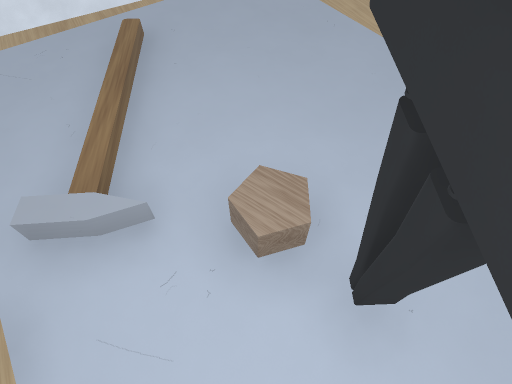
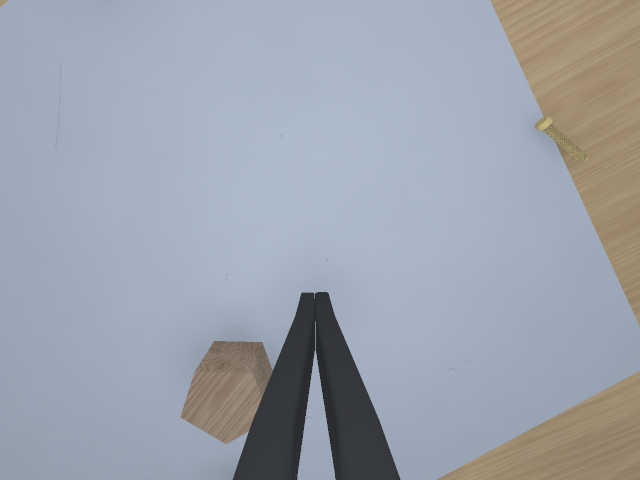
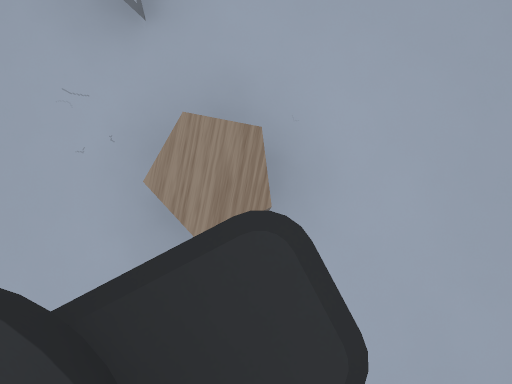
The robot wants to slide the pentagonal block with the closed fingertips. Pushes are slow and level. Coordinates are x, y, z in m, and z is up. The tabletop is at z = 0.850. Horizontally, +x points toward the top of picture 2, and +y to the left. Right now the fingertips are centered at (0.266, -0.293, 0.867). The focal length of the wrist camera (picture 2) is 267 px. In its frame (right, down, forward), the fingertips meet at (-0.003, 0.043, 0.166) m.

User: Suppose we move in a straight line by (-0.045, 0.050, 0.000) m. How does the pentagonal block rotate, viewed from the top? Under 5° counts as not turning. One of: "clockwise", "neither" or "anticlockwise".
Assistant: anticlockwise

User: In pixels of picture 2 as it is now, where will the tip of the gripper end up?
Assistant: (238, 374)
